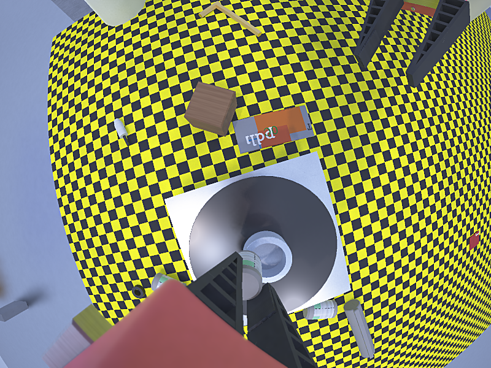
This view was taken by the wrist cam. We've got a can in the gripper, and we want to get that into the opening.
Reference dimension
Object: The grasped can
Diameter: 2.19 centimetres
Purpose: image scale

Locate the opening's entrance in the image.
(267, 260)
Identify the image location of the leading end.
(246, 263)
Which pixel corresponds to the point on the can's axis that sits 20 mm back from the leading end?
(244, 274)
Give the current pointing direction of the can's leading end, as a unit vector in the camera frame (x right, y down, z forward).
[0.05, -0.04, 1.00]
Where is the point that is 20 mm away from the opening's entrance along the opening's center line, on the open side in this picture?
(270, 271)
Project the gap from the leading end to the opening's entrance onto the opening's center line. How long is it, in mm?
2.2 mm
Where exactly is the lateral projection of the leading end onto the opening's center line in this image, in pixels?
(267, 261)
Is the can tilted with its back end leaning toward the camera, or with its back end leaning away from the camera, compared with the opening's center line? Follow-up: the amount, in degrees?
away, 2°
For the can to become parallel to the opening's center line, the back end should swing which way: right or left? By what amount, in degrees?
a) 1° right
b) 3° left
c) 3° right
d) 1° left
c
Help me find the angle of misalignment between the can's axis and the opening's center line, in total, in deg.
3°
